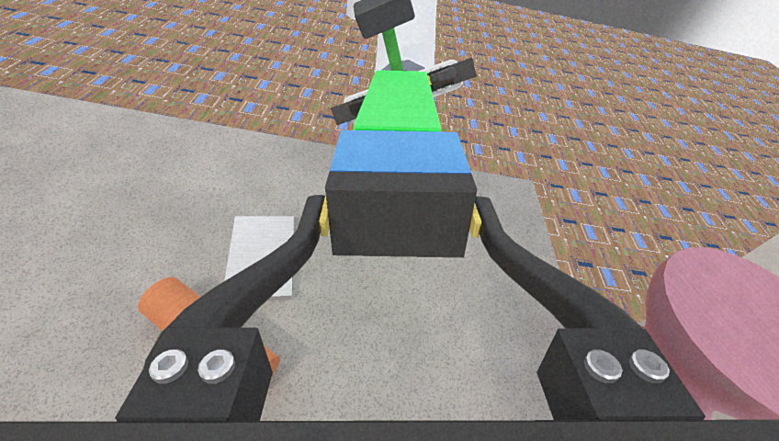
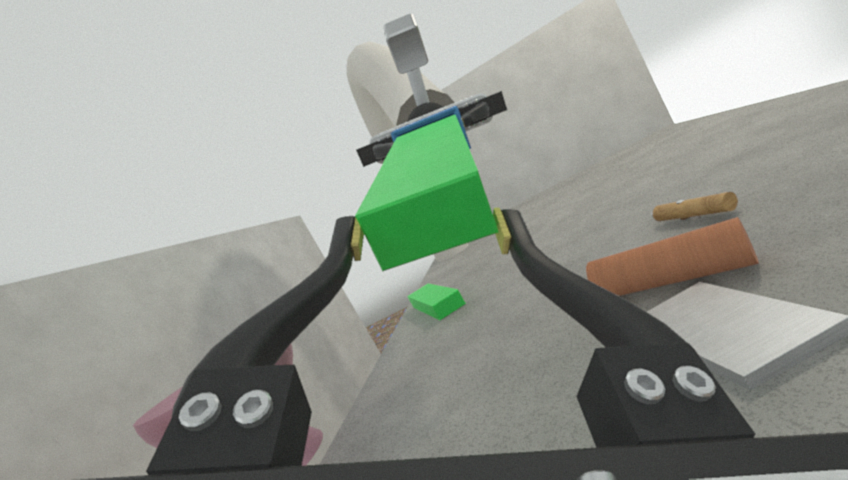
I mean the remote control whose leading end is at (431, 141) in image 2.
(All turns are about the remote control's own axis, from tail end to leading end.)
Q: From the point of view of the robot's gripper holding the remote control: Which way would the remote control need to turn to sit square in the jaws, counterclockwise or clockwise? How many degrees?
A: Clockwise, 20°
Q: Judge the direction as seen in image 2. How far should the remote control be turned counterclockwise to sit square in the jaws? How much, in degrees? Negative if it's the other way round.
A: -20
